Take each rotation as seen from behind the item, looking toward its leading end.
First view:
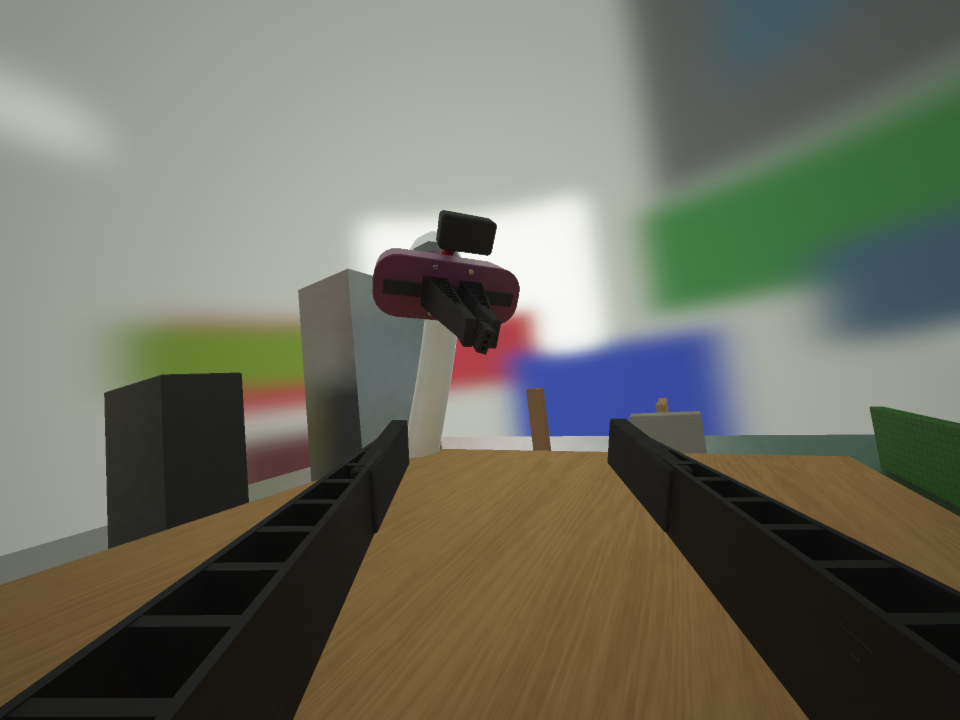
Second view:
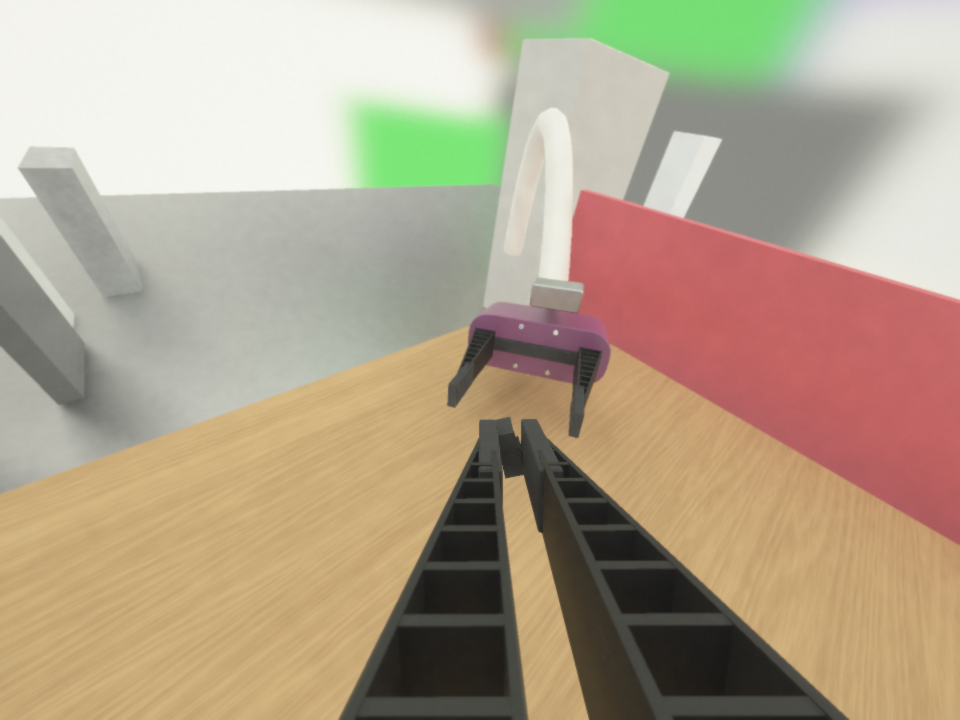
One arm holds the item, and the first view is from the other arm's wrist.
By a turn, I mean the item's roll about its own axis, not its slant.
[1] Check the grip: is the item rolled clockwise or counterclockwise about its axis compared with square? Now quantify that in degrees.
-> 13° counterclockwise
